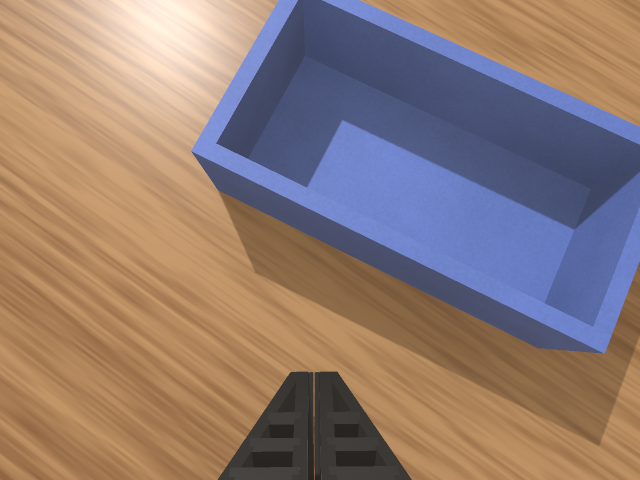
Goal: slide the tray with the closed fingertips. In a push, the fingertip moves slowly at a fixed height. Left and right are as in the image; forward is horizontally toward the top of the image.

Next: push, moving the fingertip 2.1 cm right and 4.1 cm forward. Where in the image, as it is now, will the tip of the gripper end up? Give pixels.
(396, 214)

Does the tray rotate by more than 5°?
No
